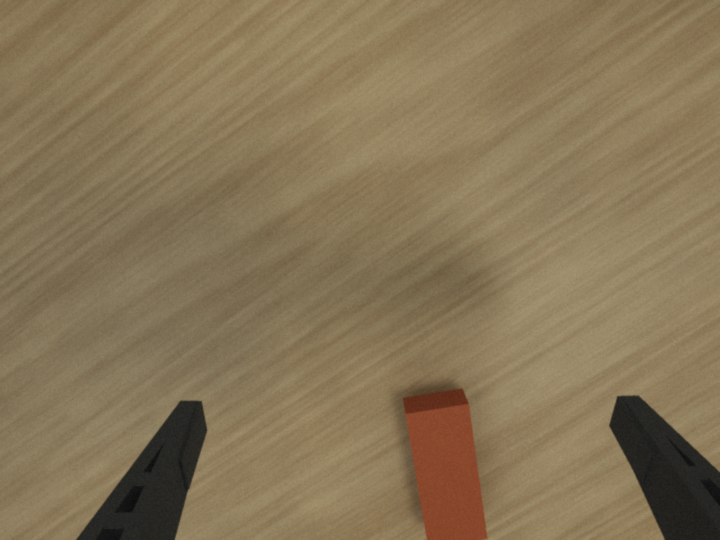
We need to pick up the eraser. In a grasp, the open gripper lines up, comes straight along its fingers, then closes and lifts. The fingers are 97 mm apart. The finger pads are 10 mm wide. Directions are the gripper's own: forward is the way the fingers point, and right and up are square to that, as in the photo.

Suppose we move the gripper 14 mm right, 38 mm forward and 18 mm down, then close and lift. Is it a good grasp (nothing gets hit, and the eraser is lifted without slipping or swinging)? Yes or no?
No

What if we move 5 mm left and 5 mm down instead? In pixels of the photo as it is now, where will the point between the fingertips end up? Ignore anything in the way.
(389, 427)

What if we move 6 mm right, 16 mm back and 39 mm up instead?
(455, 312)

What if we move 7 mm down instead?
(407, 435)

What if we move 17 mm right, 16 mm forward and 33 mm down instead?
(457, 459)

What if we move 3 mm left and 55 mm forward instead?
(384, 292)

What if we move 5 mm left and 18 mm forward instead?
(384, 366)

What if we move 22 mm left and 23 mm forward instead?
(320, 354)
